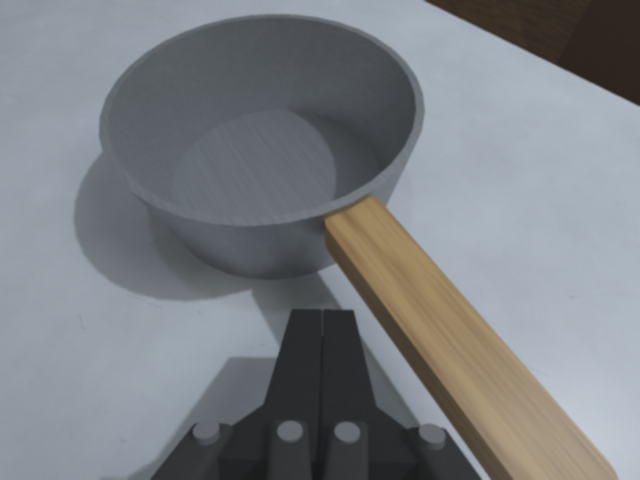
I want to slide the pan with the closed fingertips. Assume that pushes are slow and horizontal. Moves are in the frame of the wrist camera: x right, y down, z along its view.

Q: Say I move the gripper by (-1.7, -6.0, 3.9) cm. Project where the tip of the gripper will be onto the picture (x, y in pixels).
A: (281, 166)

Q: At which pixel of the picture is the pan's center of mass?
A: (279, 163)

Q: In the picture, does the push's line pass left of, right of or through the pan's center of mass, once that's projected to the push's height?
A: Through it

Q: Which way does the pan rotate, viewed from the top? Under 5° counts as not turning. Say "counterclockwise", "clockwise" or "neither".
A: neither
